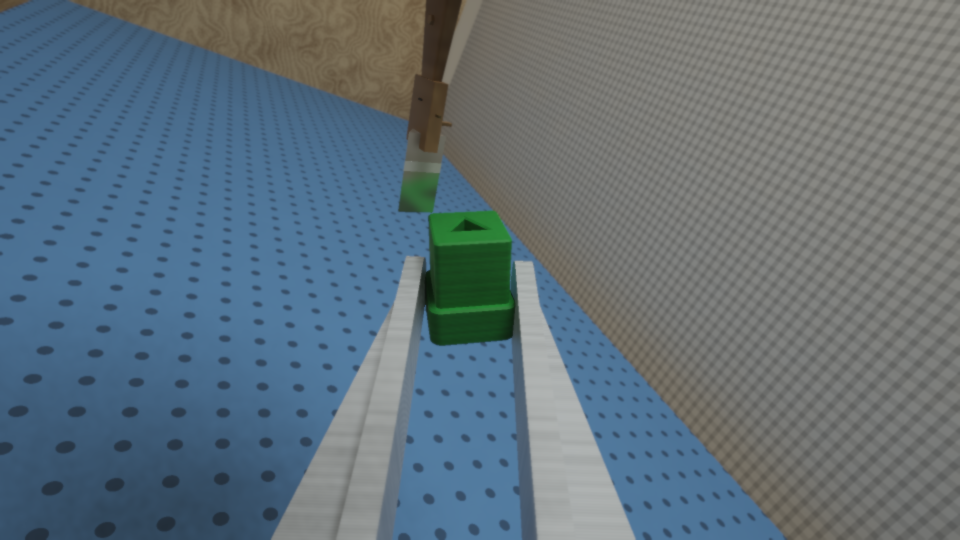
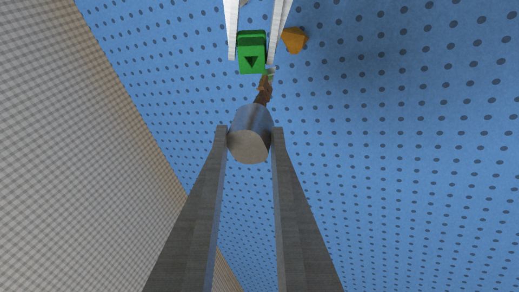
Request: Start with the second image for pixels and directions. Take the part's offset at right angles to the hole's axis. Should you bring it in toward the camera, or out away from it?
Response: In toward the camera
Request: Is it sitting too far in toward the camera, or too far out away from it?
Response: Too far out away from it
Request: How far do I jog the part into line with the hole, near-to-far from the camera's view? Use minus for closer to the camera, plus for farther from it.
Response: -6 mm
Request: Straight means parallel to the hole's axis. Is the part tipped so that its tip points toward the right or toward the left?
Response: Its tip points toward the right.
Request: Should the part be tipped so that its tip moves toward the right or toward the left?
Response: Its tip should move toward the left.
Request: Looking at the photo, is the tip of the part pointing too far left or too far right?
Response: It's pointing too far right.
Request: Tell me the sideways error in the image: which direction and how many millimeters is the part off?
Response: Right, 12 mm
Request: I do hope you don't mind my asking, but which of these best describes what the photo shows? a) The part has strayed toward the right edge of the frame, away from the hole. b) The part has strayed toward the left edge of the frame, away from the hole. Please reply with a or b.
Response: a
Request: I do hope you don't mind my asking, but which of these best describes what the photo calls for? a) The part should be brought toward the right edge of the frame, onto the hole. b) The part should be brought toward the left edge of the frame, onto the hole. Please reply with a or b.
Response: b
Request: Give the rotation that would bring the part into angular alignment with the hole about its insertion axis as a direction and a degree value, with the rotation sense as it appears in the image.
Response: clockwise 19 deg
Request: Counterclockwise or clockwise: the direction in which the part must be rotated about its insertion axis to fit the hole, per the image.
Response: clockwise
